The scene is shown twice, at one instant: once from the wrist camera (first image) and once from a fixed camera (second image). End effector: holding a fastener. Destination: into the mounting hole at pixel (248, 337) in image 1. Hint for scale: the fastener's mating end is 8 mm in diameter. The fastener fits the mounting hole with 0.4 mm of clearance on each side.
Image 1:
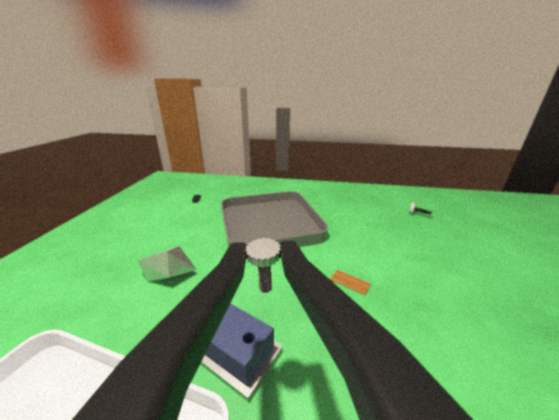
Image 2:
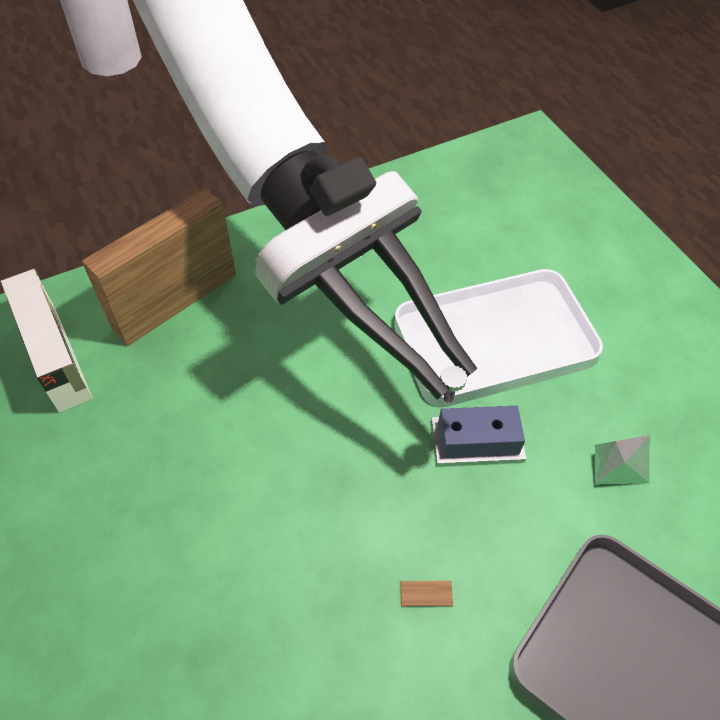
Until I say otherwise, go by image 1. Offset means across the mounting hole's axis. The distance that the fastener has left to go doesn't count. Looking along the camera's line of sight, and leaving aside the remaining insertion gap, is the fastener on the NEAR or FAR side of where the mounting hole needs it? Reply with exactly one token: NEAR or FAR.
NEAR
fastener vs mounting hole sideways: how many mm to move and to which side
13 mm, left
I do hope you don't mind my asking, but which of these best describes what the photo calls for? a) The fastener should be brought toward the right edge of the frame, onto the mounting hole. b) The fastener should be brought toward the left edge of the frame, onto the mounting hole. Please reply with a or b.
b
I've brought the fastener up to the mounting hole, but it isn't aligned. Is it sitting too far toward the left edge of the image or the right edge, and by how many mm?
The right edge, 13 mm
